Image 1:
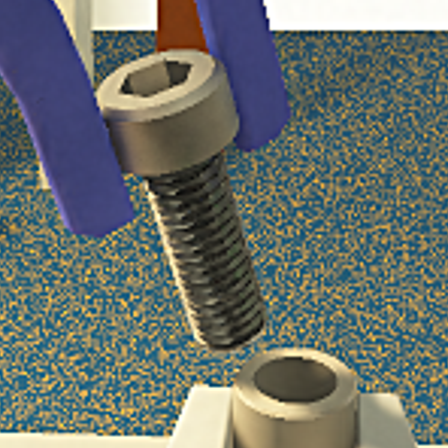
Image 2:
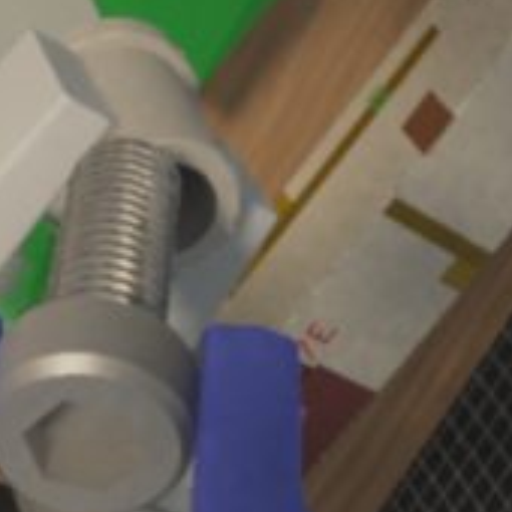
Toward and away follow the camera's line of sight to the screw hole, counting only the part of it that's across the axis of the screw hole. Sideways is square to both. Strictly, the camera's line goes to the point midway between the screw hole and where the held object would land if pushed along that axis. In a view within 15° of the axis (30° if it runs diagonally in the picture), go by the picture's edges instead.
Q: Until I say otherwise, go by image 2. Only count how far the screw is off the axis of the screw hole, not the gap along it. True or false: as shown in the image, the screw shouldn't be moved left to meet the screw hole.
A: True
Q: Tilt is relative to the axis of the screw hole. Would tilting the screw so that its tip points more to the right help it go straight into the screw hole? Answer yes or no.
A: no
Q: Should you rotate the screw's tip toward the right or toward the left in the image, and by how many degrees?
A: Toward the left, 17°
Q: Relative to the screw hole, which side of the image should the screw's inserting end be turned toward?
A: Left
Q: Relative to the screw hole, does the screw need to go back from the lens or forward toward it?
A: Back from the lens, 8.4 mm.
